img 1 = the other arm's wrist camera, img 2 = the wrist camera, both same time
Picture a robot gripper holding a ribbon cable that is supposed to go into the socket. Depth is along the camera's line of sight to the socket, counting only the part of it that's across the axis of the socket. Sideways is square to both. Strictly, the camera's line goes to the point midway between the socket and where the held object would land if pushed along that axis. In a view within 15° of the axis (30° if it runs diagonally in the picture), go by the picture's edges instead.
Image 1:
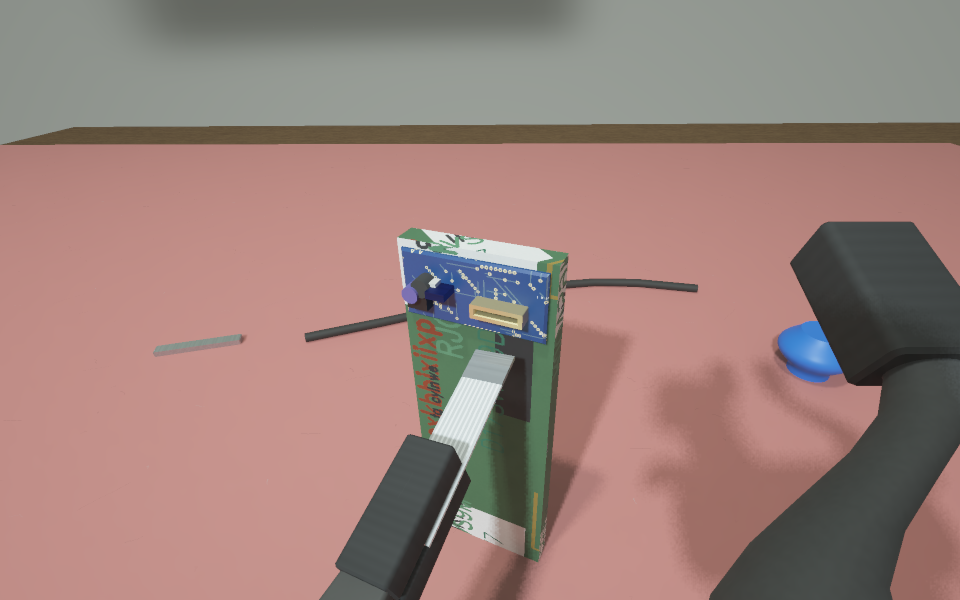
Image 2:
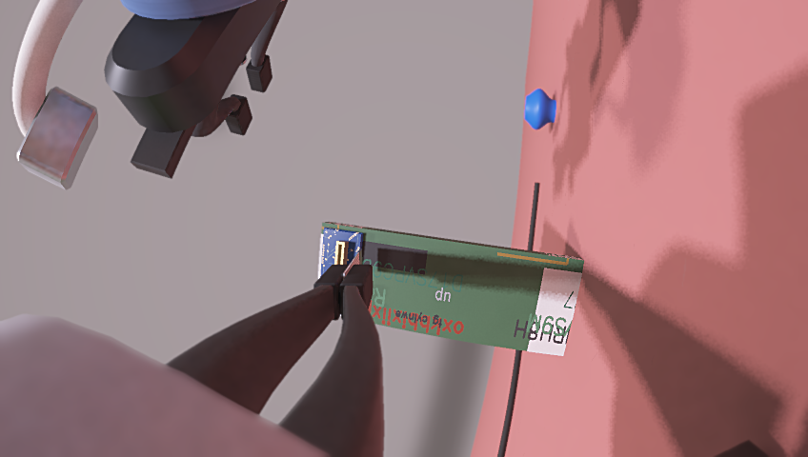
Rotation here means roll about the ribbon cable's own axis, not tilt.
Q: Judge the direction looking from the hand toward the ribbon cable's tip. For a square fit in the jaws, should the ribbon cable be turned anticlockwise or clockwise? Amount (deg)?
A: 0 degrees

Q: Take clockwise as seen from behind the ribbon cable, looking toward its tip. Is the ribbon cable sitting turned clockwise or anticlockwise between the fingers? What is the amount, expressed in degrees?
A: 0 degrees

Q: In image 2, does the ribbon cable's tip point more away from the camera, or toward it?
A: away
